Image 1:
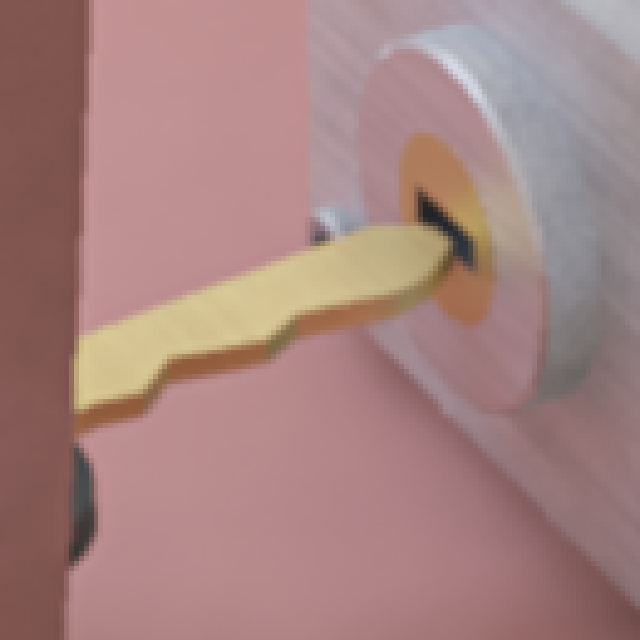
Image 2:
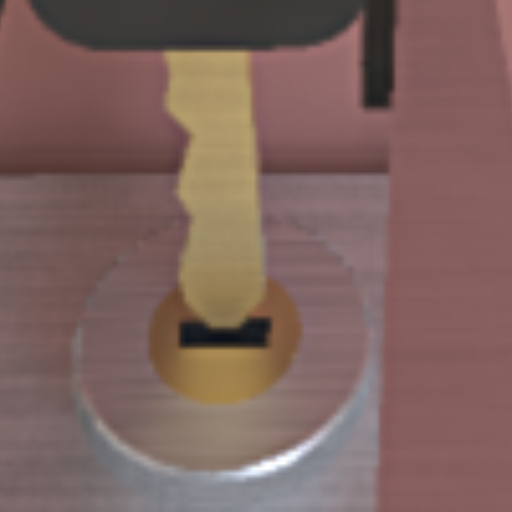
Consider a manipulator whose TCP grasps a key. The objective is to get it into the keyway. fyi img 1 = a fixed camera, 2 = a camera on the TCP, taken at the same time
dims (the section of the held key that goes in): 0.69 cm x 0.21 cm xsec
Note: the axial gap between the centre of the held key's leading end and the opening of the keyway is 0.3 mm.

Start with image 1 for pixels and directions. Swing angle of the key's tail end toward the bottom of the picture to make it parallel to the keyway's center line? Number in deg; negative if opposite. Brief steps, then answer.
Tip at (443, 249)
20 mm back along its center line: (171, 354)
If it were straight, that would be at (161, 332)
The difference has a component of 24.1 px toward the bottom of the picture
At about 16.09 px/mm, that's 24.1 / 16.09 = 1.5 mm
Its tail end leans asin(1.5 / 20) = 4° that way, so its tip points toward the top of the picture
Answer: -4
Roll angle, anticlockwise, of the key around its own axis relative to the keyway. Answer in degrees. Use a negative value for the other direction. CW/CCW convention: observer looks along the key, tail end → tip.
-3
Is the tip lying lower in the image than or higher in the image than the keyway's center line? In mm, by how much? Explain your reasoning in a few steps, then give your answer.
Tip at (443, 249), keyway at (446, 229)
Gap along the axis ≈ 0.3 mm
Pushed straight in, it lands at (446, 248)
Its miss has a component of 18.1 px toward the bottom of the picture
Scale that way ≈ 15.62 px/mm
Offset = 18.1 / 15.62 = 1.2 mm
Answer: Lower, 1.2 mm
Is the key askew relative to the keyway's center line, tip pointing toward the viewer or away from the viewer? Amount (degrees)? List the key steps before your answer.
If it were straight, the key would be seen about 66° from end-on
It's seen about 65° from end-on
Its tail end leans 66 - 65 = 1° toward the viewer, so its tip points away from the viewer
Answer: Away, 1°
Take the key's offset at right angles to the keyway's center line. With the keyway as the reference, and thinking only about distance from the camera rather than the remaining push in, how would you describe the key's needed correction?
Closer to the camera
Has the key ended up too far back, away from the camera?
Yes
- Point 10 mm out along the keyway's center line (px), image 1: (307, 270)
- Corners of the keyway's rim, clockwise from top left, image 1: (417, 183), (475, 238), (475, 275), (417, 220)
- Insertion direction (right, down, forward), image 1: [0.88, -0.26, 0.39]
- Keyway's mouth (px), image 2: (224, 333)
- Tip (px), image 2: (225, 316)
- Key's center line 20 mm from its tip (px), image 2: (211, 134)
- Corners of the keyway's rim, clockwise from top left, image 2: (180, 319), (270, 318), (269, 348), (177, 349)
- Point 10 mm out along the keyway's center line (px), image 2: (225, 248)
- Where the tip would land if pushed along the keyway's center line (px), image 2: (225, 319)
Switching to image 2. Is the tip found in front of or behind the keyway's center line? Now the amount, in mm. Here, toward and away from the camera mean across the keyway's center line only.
Behind, 1.4 mm
